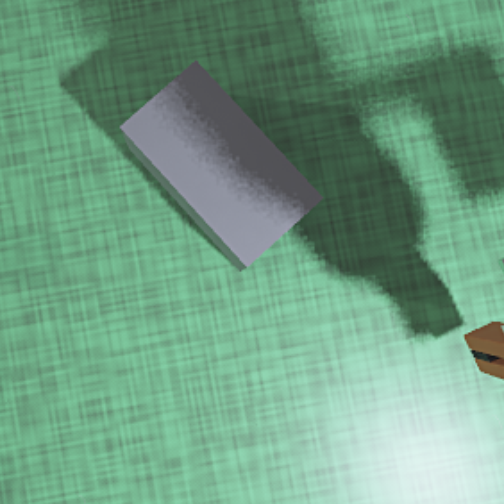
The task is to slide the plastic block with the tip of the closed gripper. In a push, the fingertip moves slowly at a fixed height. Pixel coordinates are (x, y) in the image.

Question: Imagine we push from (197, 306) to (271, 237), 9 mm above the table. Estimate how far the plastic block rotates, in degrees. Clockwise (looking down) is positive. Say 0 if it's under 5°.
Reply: -30
